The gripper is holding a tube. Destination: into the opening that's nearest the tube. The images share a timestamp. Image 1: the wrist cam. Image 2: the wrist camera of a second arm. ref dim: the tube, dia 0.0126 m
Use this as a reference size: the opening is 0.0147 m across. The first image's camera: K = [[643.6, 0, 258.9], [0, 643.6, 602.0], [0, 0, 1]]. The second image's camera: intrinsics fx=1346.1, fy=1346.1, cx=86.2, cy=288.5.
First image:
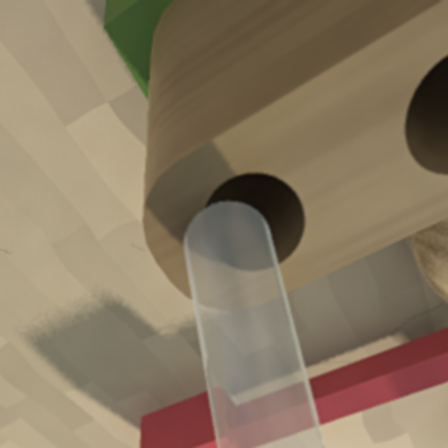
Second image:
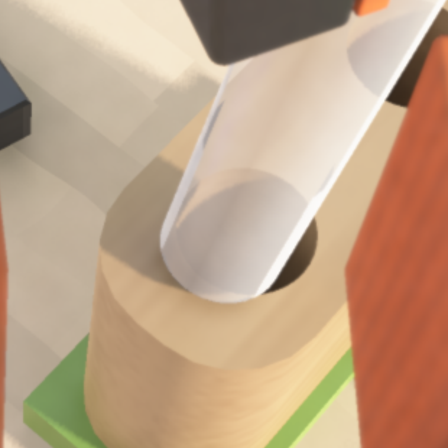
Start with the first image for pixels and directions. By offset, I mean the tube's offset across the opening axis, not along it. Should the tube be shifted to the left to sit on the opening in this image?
No

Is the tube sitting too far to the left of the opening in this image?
Yes

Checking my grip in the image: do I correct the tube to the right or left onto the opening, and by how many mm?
Right, 4.0 mm

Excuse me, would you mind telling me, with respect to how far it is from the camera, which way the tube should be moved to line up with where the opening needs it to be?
Nearer the camera

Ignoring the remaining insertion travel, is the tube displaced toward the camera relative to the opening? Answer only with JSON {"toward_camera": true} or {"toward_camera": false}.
{"toward_camera": false}

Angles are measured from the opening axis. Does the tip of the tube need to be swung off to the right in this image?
Yes.
